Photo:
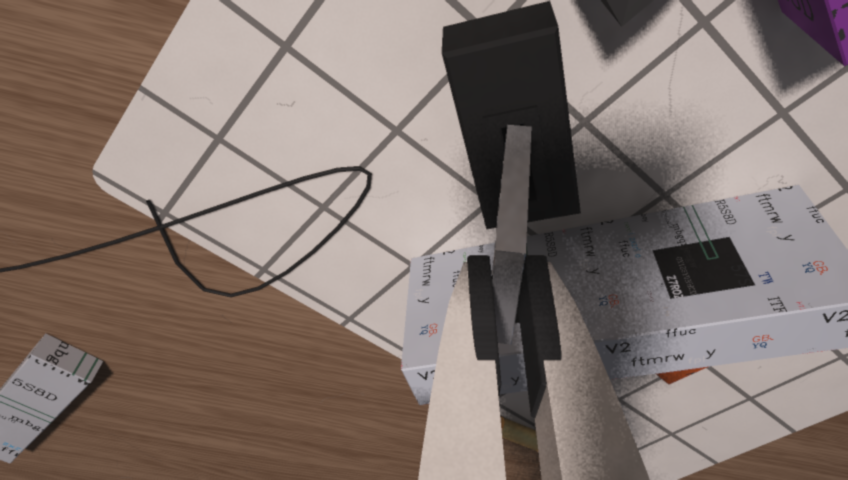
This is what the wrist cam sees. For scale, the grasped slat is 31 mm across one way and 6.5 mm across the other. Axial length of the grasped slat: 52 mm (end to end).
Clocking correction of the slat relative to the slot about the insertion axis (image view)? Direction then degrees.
CCW 15.0 deg

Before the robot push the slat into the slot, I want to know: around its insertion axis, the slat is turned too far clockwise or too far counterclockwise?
Too far clockwise

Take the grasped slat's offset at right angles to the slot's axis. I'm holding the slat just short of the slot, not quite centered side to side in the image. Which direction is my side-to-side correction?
Rightward.

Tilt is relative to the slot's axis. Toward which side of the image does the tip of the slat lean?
Right

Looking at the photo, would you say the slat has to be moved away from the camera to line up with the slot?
Yes

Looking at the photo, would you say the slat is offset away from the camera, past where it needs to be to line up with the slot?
No

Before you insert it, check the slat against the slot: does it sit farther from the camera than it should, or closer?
Closer
